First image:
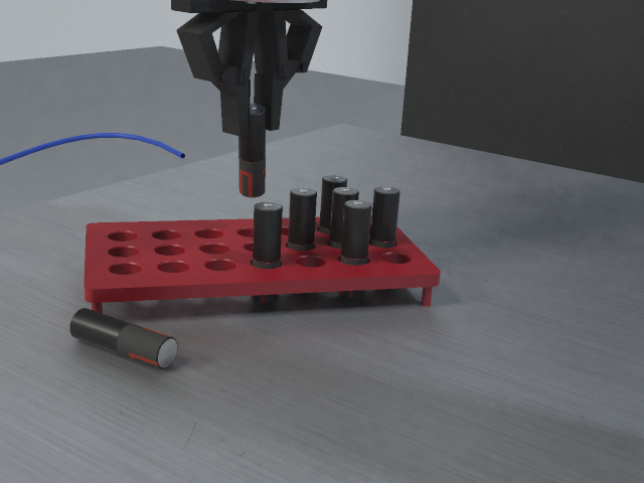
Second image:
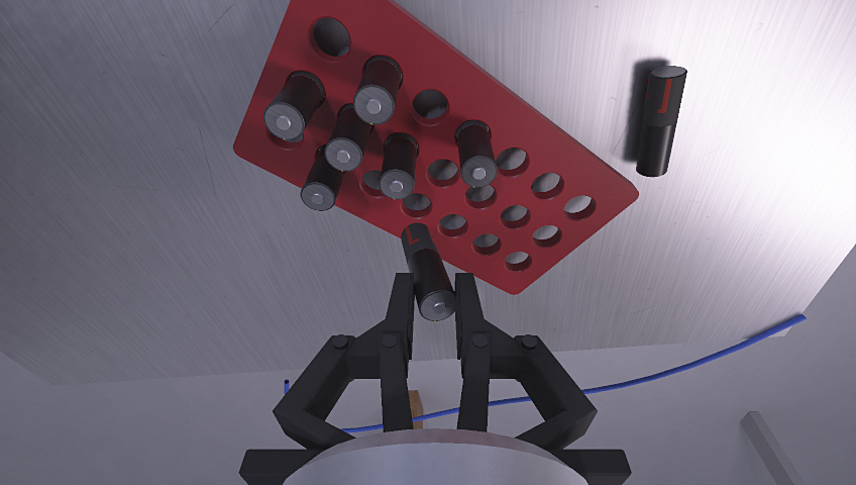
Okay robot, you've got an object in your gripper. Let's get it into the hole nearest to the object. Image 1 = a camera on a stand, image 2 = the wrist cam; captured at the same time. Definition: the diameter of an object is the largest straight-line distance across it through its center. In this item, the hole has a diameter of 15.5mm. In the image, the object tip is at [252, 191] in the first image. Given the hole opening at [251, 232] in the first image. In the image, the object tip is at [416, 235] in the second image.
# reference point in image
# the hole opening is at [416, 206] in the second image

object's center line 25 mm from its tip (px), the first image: [252, 151]
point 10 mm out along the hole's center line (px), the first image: [251, 215]
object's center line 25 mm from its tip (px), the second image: [425, 266]
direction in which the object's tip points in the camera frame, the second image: [-0.20, -0.50, 0.84]
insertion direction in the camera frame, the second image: [0.00, -0.65, 0.76]
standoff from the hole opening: 24.3 mm
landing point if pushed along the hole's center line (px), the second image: [417, 205]
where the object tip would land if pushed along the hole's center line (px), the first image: [251, 232]
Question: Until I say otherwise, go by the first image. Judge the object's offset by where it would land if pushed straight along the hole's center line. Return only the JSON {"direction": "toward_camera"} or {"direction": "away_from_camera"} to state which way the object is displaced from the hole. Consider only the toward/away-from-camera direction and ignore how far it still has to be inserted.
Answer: {"direction": "toward_camera"}
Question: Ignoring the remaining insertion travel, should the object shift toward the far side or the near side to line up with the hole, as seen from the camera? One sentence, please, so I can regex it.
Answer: It should shift toward the far side.
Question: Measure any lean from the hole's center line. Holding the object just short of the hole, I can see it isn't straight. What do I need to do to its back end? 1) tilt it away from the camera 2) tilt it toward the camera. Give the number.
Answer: 1
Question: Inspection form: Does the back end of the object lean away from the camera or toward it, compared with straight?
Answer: The back end leans 15° toward the camera.
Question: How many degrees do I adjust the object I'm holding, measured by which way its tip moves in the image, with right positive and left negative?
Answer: -2°
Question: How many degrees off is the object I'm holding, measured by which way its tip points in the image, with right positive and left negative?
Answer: 2°
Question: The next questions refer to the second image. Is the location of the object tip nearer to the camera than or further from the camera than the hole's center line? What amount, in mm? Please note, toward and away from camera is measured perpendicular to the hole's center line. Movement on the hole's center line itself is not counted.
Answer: nearer, 0.8 mm
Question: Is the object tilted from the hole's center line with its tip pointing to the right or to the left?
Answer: left
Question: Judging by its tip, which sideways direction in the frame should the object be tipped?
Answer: Right
